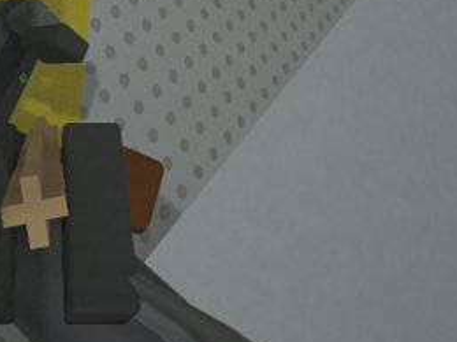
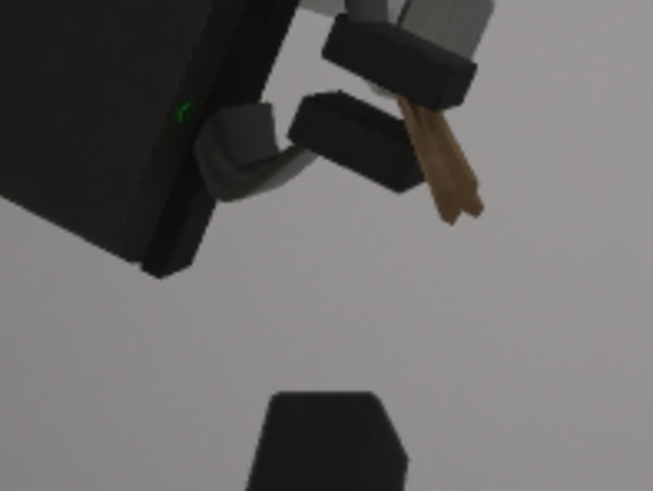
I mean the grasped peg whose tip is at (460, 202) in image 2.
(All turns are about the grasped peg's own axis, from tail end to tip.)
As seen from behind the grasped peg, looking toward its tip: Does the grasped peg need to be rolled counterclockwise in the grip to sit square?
no
